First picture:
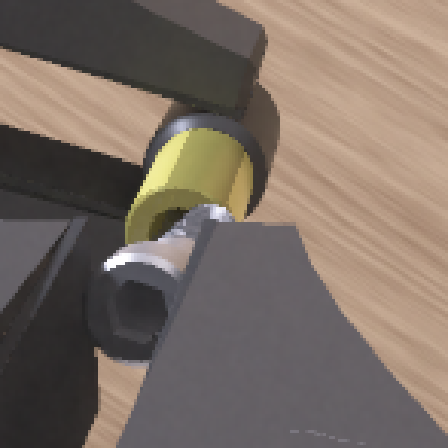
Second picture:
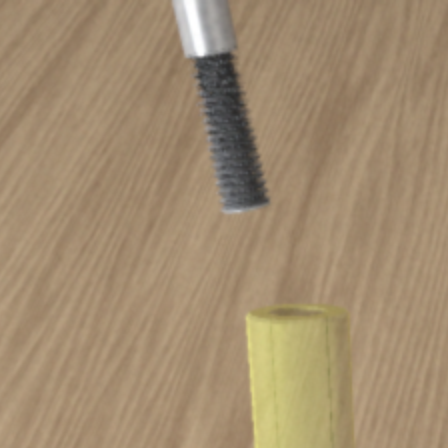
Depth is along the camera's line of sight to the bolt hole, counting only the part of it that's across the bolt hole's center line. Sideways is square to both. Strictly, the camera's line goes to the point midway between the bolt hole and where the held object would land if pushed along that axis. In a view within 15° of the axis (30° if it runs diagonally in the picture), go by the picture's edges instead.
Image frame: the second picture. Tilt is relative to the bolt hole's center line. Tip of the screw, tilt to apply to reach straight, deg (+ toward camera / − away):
3.5°
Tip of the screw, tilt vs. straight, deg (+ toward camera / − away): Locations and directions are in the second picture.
-3.5°
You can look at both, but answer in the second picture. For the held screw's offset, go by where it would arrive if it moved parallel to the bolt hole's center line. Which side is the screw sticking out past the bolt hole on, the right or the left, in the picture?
left
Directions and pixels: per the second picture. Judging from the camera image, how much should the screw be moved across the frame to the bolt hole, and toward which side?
5.0 mm toward the right
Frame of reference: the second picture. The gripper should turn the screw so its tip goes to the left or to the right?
So the tip goes to the left.
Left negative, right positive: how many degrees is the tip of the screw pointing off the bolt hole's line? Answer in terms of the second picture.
8.8°
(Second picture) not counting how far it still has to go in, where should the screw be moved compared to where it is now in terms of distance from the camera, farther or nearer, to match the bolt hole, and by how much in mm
nearer, 4.2 mm
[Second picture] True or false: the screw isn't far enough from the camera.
False
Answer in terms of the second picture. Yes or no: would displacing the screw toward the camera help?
Yes
